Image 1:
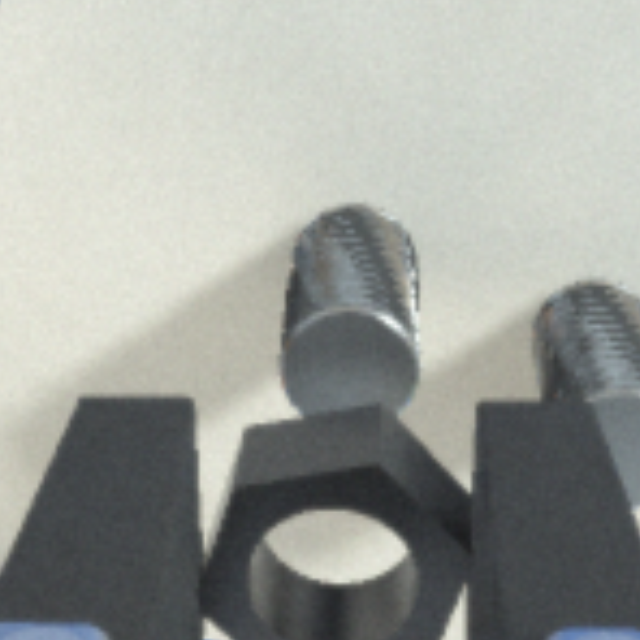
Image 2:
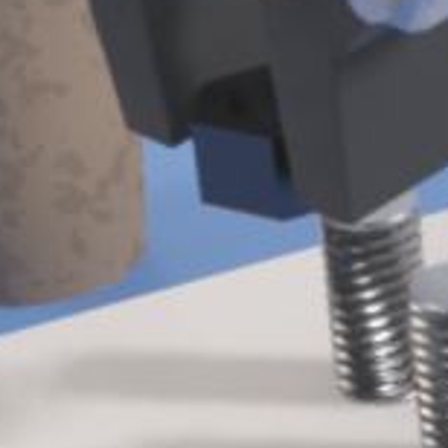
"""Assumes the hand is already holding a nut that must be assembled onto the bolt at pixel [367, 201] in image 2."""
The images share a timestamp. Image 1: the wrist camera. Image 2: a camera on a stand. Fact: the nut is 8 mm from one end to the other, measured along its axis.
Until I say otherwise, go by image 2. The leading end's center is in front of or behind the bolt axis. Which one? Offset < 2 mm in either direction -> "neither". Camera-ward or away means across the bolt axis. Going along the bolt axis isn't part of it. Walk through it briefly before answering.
Image 2: leading end at (293, 180), bolt at (367, 201)
Image 1: leading end at (339, 515), bolt at (349, 372)
Let g be the gap along the axis, d the offset away from image 2's camera, and s the offset to the right in image 2
s ≈ -6.8 mm
In image 2 it looks 2.6 mm out along the axis: 0.9 g + 0.44 d = 2.6
In image 1 it looks -0.3 mm across the axis (right is positive): -0.8 d + 0.6 s = -0.3
Solving: g = 5.2 mm, d = -4.7 mm
Answer: In front
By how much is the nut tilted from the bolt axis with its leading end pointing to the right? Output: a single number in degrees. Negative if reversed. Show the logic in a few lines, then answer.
Leading end at (293, 180)
10 mm back along its center line: (280, 82)
If it were straight, that would be at (282, 82)
The difference has a component of 1.5 px to the left
At about 10.94 px/mm, that's 1.5 / 10.94 = 0.1 mm
Its tail end leans asin(0.1 / 10) = 1° that way, so its leading end points to the right
Answer: 1
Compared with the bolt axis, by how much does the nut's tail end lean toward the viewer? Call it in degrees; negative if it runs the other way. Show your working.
If it were straight, the nut would be seen about 64° from end-on
It's seen about 65° from end-on
Its tail end leans 65 - 64 = 1° away from the viewer, so its leading end points toward the viewer
Answer: -1
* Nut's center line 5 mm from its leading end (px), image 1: (335, 554)
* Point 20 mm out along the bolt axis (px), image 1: (342, 522)
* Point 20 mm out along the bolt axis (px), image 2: (348, 7)
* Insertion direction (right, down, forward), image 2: [0.08, 0.85, 0.52]
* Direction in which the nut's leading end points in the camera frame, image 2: [0.09, 0.86, 0.51]
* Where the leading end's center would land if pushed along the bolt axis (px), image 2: (298, 230)
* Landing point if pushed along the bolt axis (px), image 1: (340, 477)
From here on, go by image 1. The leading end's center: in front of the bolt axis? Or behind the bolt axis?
Behind
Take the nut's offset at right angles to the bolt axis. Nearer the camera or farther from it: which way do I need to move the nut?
Nearer the camera.
